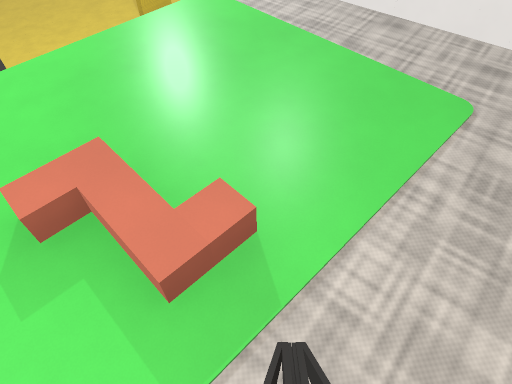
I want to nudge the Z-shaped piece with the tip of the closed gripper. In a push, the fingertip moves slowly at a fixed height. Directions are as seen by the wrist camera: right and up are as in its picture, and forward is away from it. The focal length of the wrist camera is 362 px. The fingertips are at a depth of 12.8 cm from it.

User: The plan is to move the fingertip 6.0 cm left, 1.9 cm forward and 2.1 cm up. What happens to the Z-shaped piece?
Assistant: It slides, and turns clockwise by about 10° (seen from above).

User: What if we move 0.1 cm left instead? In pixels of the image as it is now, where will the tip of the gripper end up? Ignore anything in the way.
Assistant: (289, 347)
